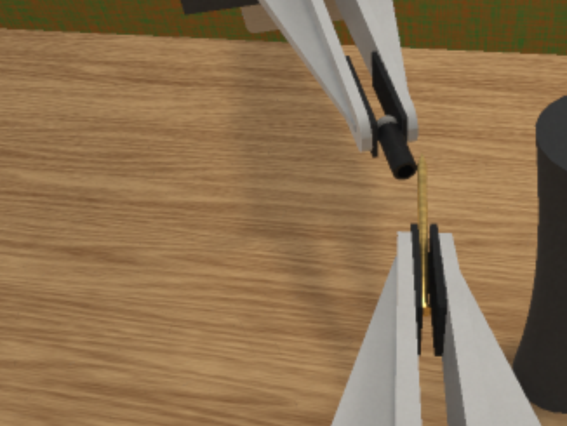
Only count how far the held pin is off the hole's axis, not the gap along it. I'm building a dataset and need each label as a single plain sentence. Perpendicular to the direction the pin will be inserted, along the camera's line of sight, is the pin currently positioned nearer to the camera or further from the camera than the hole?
It is positioned nearer to the camera.
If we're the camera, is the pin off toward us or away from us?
toward us
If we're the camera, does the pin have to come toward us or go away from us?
away from us
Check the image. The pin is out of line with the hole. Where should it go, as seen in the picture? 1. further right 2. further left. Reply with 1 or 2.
2
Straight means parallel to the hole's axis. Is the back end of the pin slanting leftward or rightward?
It slants leftward.
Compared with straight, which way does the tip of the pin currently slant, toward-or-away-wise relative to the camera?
Toward the camera
